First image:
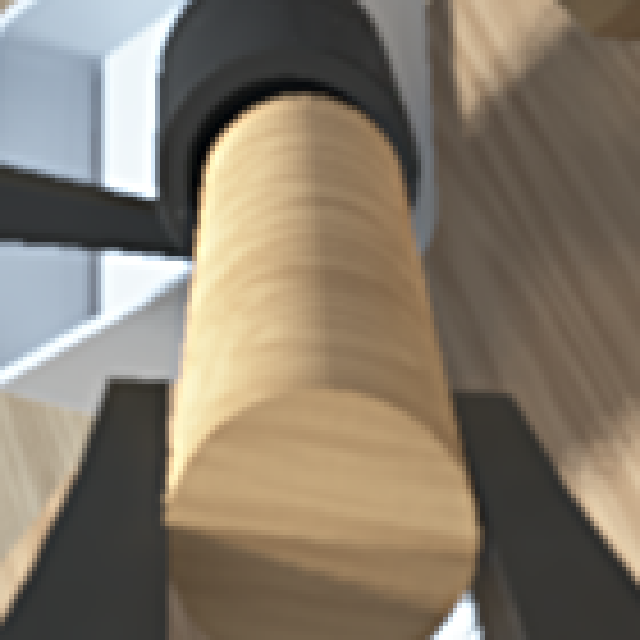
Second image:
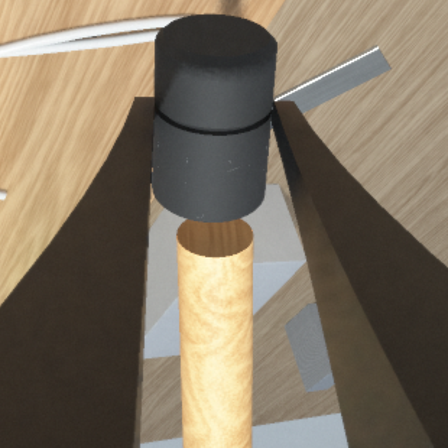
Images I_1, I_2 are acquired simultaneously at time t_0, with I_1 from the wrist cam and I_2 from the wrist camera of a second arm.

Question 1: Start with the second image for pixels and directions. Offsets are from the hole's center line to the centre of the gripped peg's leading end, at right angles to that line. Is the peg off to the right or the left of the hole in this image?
The right

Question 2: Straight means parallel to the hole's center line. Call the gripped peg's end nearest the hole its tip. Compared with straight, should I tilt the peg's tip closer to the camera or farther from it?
Closer to the camera.

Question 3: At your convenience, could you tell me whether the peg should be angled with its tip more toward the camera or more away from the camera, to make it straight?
Toward

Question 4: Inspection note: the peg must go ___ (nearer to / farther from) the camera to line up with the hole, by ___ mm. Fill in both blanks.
Nearer to, 0.8 mm

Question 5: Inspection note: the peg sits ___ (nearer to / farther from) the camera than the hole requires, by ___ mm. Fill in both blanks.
Farther from, 0.8 mm

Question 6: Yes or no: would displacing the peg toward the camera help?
Yes

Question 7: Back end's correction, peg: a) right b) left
b

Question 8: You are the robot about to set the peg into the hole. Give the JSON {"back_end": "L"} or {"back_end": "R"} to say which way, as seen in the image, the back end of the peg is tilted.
{"back_end": "R"}
